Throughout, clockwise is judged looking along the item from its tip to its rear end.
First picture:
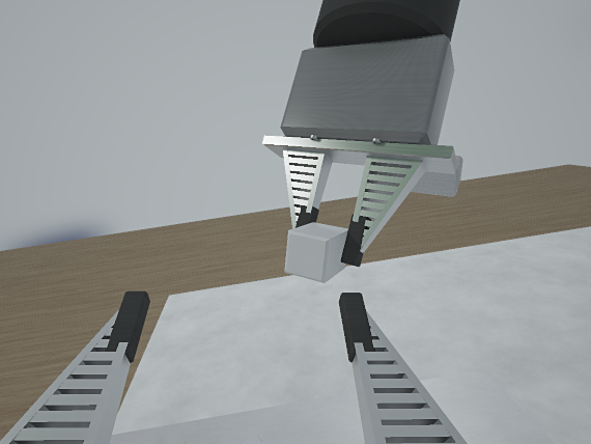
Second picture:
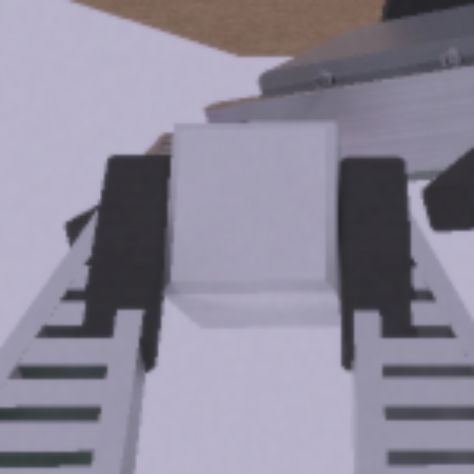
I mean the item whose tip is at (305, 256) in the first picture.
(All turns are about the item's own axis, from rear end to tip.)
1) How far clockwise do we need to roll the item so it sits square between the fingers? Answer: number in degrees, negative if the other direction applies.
0
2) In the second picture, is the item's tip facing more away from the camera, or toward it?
Away
